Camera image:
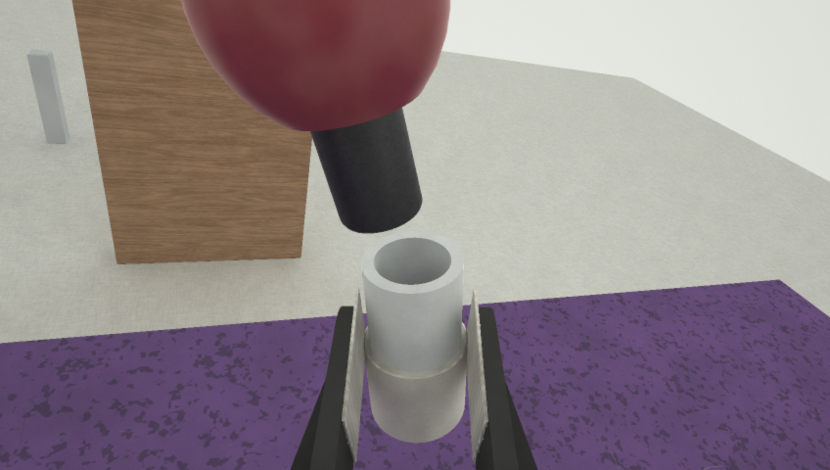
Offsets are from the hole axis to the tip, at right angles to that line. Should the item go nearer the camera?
No
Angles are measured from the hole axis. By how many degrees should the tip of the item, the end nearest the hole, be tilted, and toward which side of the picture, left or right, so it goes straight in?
10° to the left
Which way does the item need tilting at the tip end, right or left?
Left
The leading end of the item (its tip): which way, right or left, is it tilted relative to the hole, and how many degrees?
Right, 10°
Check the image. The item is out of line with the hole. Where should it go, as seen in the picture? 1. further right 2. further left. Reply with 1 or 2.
1
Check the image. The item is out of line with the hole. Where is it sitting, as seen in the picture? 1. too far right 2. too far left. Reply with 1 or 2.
2
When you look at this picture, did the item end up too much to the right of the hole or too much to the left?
left
